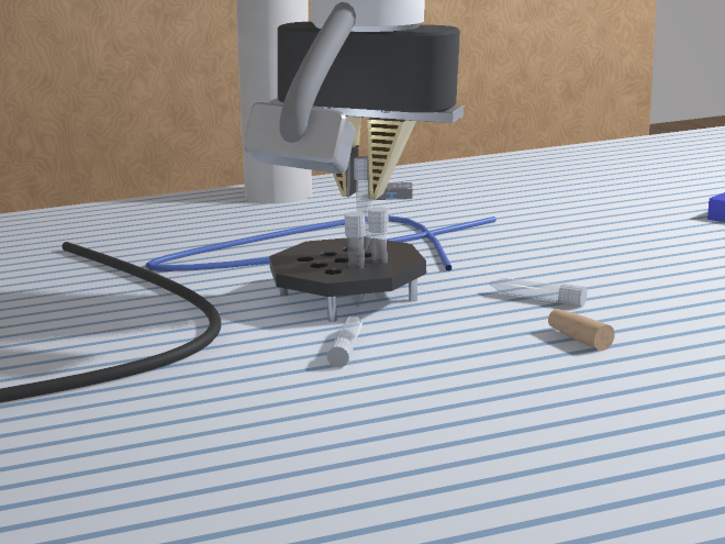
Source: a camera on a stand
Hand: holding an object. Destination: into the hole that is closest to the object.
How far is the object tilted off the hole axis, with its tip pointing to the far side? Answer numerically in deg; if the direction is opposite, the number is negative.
-4
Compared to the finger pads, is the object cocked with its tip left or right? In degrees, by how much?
3° right
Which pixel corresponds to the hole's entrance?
(364, 255)
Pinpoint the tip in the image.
(364, 250)
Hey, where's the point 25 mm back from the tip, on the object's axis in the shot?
(364, 208)
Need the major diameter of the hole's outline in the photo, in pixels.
17
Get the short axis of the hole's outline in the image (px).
5
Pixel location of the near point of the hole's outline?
(364, 257)
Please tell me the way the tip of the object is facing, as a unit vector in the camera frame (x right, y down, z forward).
[0.03, 0.97, 0.24]
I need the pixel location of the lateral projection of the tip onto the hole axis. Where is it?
(364, 250)
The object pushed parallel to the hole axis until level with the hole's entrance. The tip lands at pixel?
(364, 255)
